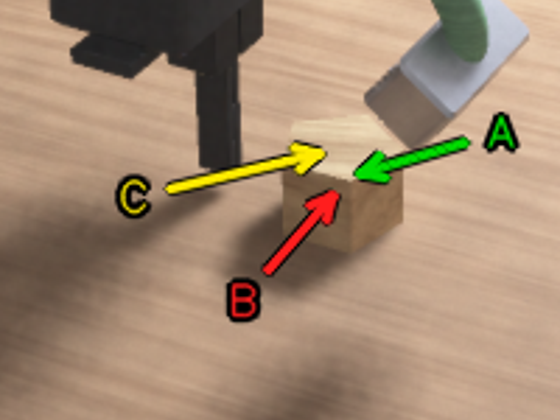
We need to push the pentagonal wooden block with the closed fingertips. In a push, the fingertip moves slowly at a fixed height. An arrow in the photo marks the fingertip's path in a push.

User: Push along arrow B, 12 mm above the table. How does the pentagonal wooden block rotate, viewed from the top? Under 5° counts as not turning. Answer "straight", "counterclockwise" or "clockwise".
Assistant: straight
